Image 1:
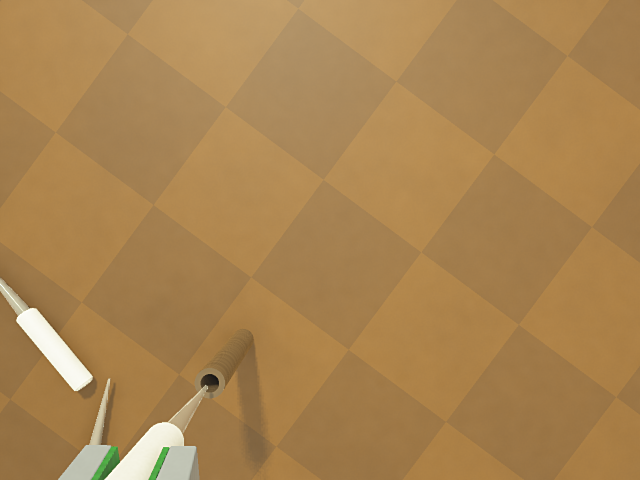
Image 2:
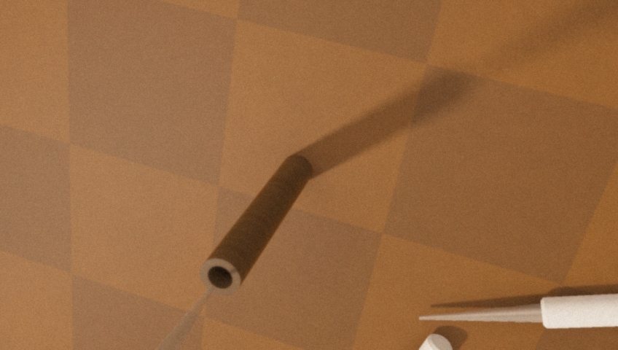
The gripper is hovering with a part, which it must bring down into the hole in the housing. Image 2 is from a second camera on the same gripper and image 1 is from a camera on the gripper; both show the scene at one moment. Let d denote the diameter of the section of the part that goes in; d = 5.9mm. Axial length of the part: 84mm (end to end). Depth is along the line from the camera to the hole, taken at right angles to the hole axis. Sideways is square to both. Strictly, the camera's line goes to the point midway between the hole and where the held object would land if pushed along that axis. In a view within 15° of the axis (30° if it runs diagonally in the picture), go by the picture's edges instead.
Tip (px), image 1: (206, 386)
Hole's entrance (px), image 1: (209, 383)
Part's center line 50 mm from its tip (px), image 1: (149, 461)
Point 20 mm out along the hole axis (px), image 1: (193, 404)
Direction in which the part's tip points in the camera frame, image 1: [0.00, -0.01, 1.00]
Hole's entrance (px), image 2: (220, 277)
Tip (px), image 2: (211, 288)
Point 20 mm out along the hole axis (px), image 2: (183, 329)
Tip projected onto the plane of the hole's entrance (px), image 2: (219, 277)
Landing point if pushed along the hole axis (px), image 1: (209, 382)
